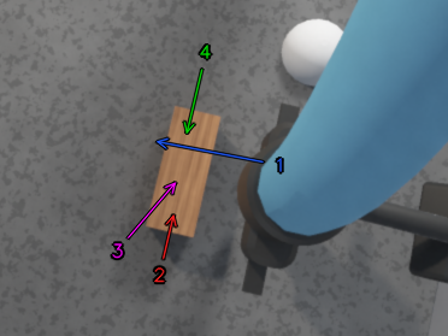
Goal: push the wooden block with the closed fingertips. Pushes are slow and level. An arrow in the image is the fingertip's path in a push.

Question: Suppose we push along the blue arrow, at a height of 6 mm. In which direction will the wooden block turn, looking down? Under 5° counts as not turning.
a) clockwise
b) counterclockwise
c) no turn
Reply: b
